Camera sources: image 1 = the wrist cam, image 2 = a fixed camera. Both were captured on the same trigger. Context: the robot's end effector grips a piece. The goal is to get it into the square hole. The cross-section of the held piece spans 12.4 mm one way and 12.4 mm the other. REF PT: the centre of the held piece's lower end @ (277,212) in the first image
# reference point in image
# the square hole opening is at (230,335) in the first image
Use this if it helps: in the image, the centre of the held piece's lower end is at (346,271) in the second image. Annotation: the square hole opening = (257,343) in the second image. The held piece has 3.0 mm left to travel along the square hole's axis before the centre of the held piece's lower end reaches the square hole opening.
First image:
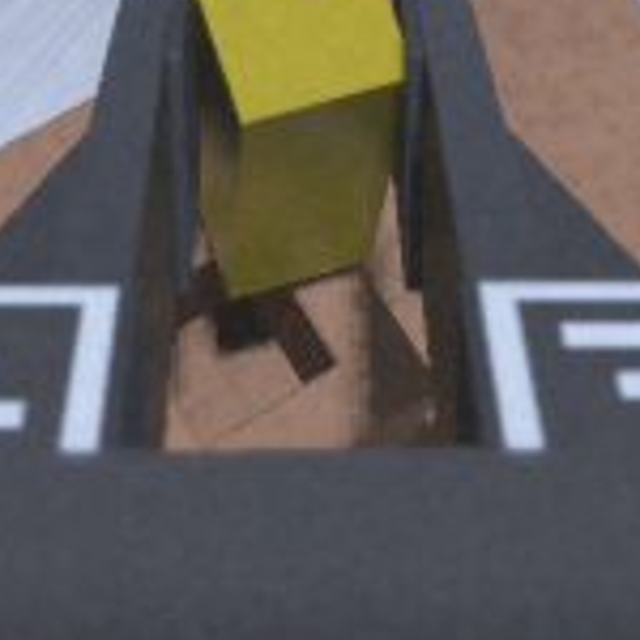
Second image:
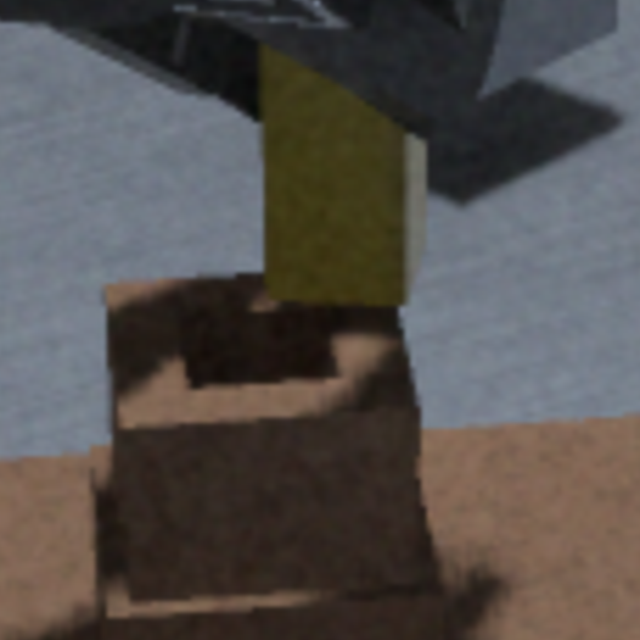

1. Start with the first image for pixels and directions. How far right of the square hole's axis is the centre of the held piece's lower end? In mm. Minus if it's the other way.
1.9
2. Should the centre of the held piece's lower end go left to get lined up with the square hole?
yes
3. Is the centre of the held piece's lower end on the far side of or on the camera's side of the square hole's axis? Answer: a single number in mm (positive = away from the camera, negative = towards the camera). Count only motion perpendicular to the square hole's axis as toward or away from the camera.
10.4
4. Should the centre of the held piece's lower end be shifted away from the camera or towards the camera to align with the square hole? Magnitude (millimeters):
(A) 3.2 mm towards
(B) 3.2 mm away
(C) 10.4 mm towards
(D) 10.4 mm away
C
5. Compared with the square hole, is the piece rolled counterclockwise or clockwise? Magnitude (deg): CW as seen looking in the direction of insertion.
14° clockwise
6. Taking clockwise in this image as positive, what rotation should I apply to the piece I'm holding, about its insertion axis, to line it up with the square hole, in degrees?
-14°
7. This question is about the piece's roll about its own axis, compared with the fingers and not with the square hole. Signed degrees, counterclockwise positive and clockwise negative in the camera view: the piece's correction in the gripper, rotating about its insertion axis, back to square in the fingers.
-17°
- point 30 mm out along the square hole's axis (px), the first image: (251,217)
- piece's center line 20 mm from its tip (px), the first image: (289,115)
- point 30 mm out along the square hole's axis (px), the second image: (251,31)
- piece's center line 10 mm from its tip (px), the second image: (345,168)
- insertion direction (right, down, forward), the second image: [0.08, 0.78, 0.62]
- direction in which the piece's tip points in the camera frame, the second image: [0.08, 0.81, 0.58]
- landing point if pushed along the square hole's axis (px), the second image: (346,301)
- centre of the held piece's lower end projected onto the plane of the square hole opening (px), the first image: (275,224)
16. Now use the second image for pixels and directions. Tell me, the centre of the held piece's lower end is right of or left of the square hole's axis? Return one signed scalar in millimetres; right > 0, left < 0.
7.9
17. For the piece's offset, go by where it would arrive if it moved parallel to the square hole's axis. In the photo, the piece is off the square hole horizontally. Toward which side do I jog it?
The left side
